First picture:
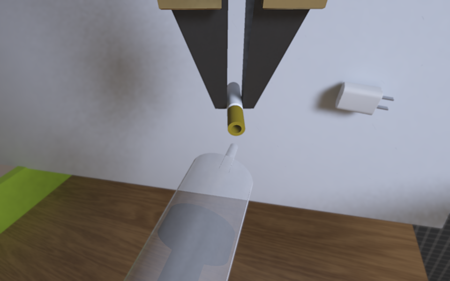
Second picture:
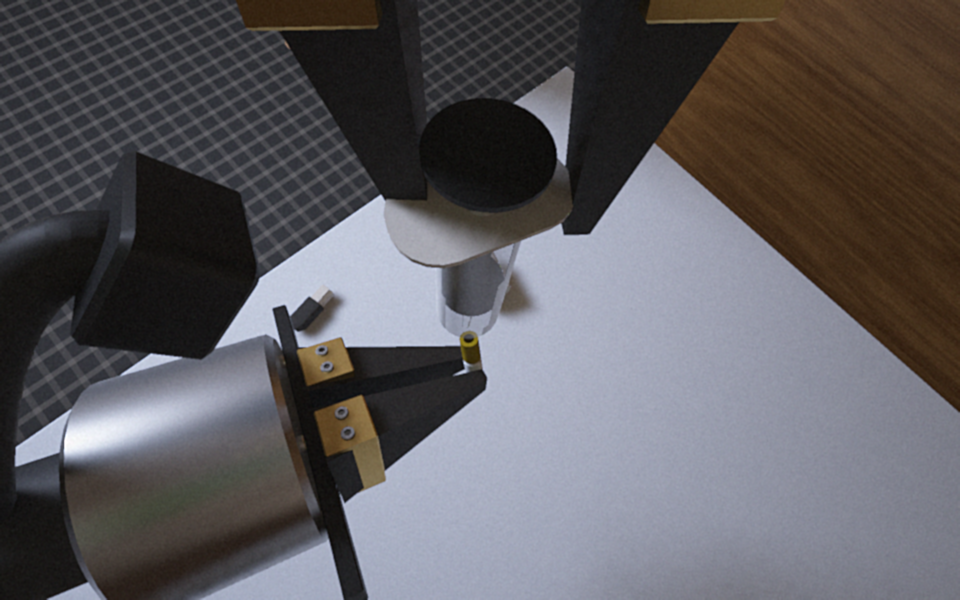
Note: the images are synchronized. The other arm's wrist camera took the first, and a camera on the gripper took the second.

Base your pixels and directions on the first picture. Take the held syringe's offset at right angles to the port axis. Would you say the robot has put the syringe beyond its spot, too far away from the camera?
No
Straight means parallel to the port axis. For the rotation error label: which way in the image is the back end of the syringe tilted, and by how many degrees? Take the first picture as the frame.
Left, 18°
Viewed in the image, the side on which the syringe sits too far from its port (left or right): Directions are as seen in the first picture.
Left
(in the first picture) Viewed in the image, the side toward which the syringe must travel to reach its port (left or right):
Right
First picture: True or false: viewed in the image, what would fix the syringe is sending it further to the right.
True
